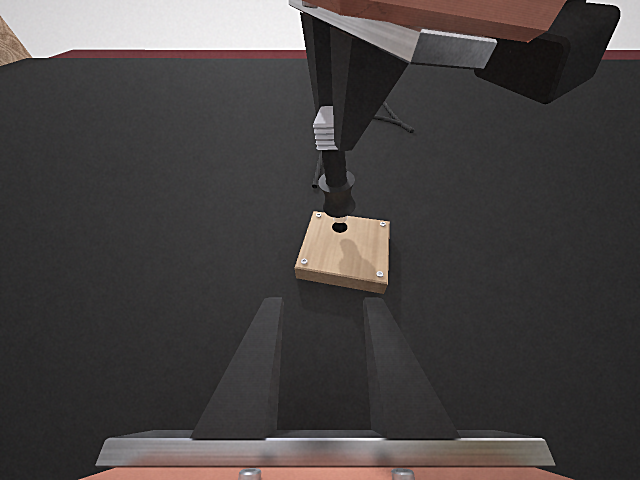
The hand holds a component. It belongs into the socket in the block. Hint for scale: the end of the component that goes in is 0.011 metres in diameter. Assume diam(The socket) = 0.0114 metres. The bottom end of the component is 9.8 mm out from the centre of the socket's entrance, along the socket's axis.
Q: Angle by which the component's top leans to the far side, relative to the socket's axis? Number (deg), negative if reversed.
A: -2.6
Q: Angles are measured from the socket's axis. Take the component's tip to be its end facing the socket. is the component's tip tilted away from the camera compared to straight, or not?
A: yes
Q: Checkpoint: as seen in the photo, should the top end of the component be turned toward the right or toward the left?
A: right
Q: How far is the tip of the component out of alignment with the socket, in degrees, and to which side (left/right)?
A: 7.1 degrees, right
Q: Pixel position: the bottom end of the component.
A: (340, 217)
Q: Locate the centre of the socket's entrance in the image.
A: (339, 227)
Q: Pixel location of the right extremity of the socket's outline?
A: (347, 227)
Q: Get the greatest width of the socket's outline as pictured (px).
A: 15 px
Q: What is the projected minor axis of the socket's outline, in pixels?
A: 11 px
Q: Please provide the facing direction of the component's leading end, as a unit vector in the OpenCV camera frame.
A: [0.14, 0.61, 0.78]
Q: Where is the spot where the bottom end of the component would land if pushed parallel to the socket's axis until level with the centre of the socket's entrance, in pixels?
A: (339, 227)
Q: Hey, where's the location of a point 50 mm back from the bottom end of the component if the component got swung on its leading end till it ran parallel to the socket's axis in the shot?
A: (344, 155)
